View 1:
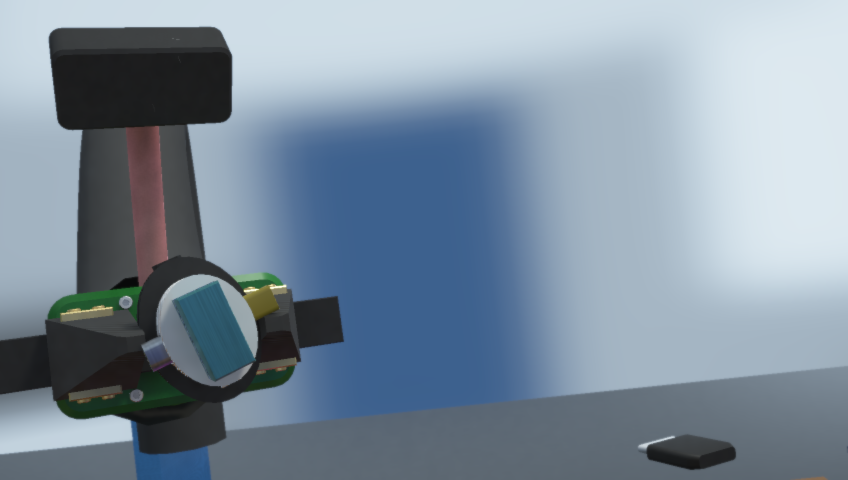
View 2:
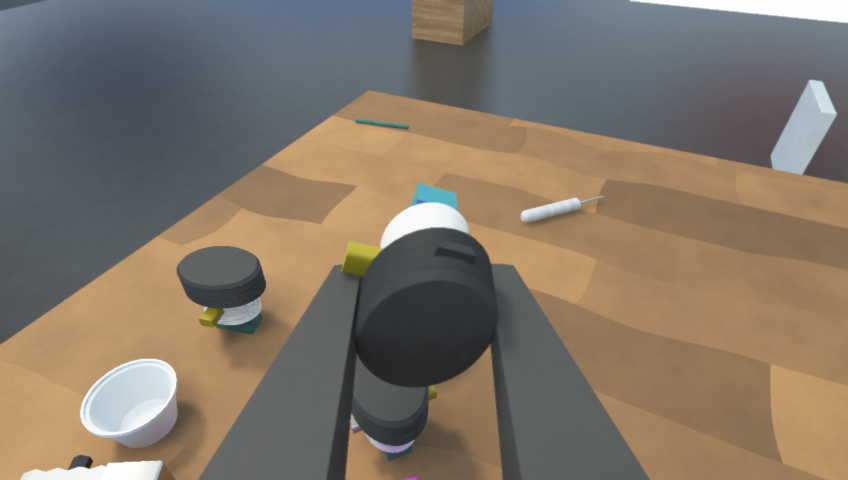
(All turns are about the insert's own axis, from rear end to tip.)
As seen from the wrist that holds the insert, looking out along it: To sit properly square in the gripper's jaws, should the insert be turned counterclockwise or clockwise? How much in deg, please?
counterclockwise, 18 degrees

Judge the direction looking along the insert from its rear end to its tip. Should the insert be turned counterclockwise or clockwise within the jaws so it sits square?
counterclockwise

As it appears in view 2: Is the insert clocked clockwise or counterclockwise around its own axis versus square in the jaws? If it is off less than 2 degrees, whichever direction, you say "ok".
clockwise

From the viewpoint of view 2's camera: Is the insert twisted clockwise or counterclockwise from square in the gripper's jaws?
clockwise
